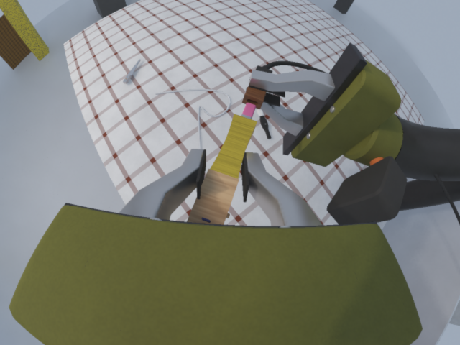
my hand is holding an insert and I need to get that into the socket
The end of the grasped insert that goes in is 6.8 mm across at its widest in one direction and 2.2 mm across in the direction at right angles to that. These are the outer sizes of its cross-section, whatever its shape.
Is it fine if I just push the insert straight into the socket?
Not yet. Roll the insert 3.5° clockwise, as seen from its back end. Then push it straight in.
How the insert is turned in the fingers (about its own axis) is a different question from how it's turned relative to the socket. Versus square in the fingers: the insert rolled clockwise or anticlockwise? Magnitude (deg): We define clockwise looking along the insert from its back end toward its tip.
Can't tell exactly from this view: probably between 12.0° clockwise and 20.0° anticlockwise. A closer look or another angle would help.
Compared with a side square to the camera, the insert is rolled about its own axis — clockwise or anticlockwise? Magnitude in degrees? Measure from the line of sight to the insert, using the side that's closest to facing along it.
Hard to tell from this view: probably between 23.0° clockwise and 10.0° anticlockwise. A closer look or another angle would help.
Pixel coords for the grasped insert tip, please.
[251, 104]
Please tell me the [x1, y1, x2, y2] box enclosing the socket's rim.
[246, 99, 257, 105]
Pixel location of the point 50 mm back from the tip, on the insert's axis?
[226, 168]
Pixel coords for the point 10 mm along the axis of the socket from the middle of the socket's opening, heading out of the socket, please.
[248, 111]
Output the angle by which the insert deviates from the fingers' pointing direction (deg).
32.8°
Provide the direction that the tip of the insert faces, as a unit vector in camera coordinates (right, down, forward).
[0.31, -0.85, 0.42]
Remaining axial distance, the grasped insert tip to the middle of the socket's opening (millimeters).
2.8 mm
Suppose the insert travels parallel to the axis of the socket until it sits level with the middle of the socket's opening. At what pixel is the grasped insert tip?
[252, 102]
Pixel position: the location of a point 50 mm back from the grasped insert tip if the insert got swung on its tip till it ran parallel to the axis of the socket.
[227, 169]
